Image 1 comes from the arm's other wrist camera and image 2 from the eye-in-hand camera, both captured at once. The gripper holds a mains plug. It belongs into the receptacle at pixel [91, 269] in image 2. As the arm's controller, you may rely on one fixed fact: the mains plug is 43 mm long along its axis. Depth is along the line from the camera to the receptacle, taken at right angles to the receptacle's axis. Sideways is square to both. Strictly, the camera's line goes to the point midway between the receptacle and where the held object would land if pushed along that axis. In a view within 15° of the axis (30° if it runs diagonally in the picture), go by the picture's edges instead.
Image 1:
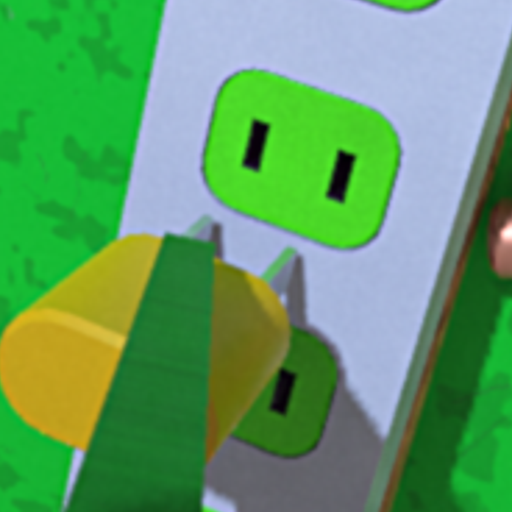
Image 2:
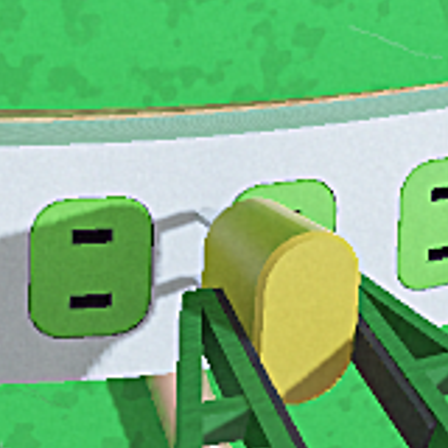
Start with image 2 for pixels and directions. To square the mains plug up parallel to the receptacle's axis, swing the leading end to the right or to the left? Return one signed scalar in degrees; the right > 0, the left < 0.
1.3
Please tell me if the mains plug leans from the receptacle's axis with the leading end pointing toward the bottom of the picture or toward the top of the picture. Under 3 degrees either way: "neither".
neither
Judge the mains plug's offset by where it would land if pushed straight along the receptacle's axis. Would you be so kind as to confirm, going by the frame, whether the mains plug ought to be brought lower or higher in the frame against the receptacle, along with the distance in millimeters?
Lower, 3.2 mm
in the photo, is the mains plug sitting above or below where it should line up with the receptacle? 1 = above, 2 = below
1
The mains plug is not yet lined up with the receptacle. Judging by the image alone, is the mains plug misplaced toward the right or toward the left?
Toward the right
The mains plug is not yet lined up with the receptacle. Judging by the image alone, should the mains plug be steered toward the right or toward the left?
Toward the left
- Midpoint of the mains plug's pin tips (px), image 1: [246, 250]
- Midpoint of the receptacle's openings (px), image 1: [243, 375]
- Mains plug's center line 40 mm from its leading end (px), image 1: [115, 385]
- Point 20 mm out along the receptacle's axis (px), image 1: [187, 449]
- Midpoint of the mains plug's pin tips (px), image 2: [210, 245]
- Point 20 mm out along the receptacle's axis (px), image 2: [114, 305]
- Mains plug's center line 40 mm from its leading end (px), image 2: [299, 315]
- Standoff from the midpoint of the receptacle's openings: 2.3 mm
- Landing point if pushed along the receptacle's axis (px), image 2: [206, 242]
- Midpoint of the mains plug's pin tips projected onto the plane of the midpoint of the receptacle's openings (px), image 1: [252, 244]
